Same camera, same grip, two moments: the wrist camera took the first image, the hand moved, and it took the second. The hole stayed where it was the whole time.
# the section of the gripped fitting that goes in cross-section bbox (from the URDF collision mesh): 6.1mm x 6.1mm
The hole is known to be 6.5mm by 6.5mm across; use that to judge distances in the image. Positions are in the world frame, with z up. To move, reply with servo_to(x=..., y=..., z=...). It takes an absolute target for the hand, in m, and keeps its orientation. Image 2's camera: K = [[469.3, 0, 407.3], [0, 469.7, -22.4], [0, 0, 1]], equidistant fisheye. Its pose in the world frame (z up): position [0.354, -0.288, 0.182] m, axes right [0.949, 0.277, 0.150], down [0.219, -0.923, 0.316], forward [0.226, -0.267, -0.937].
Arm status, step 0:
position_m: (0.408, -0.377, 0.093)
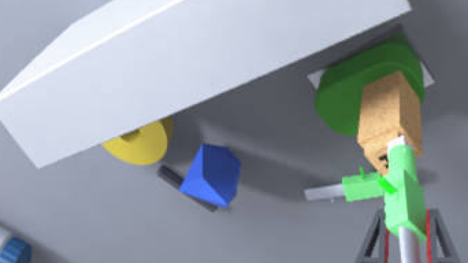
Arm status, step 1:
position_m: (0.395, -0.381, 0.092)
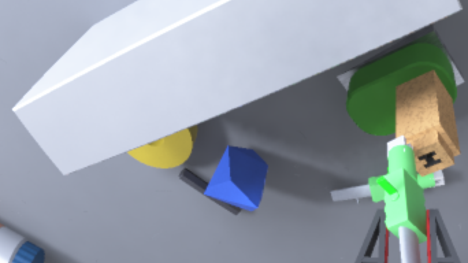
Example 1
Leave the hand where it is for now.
servo_to(x=0.395, y=-0.381, z=0.092)
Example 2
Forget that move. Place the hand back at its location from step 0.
servo_to(x=0.408, y=-0.377, z=0.093)
